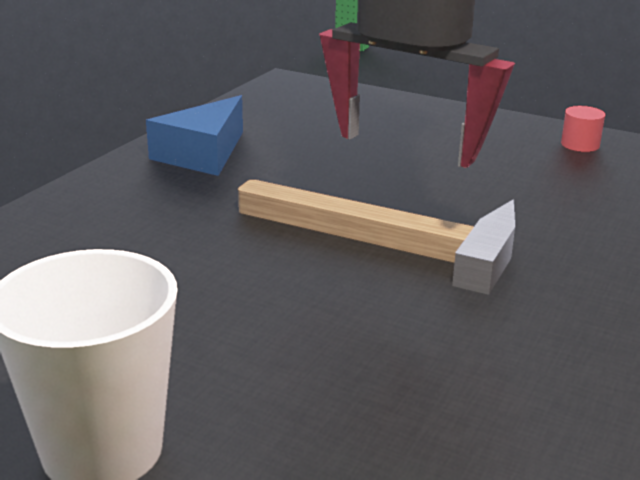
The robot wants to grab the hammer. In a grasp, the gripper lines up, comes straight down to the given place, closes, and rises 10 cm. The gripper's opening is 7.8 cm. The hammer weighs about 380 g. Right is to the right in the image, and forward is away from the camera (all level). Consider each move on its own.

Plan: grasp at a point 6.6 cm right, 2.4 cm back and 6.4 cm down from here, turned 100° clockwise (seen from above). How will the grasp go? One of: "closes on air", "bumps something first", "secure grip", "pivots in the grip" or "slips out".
slips out

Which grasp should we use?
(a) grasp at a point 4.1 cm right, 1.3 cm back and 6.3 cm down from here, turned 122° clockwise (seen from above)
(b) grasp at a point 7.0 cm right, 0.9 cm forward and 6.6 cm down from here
(b)

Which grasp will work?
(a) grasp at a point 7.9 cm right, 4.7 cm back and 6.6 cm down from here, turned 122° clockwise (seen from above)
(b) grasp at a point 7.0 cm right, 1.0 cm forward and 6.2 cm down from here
(b)

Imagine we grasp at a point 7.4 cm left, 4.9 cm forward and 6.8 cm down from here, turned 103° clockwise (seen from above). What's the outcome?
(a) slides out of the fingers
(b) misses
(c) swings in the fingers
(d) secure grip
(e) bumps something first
c

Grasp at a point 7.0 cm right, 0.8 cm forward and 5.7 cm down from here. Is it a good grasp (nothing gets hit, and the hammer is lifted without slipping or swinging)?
Yes.

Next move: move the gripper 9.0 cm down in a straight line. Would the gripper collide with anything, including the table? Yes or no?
Yes
